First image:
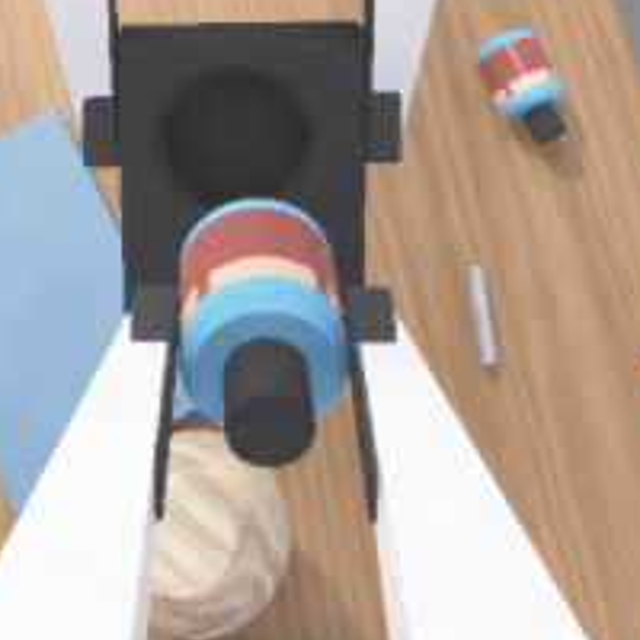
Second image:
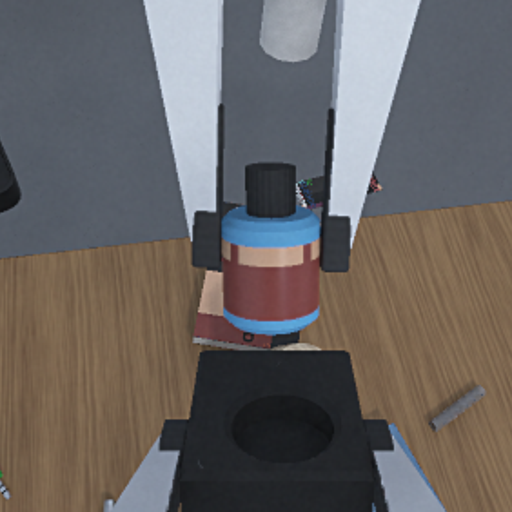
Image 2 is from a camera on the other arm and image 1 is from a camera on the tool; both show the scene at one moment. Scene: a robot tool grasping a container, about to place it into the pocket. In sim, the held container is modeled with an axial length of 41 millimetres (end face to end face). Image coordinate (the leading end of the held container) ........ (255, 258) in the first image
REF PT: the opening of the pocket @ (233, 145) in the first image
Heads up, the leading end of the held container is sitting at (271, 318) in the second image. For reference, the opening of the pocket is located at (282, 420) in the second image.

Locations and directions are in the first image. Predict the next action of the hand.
Tilt the container's back end 9° nearer to the camera, pivoting on its leading end. Move the container 2.2 mm to the left and 11.5 mm nearer to the camera. Then push it straight in.
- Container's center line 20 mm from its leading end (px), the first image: (262, 333)
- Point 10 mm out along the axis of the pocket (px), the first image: (234, 164)
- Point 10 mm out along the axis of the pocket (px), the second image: (282, 389)
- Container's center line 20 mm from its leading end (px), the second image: (270, 246)
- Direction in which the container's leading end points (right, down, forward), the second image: [0.01, 0.97, 0.24]
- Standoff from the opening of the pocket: 24.7 mm
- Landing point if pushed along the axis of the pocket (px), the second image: (271, 394)
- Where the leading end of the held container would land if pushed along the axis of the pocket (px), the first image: (250, 201)
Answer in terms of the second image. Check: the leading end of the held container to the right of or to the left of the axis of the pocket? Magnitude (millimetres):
Left, 3.2 mm
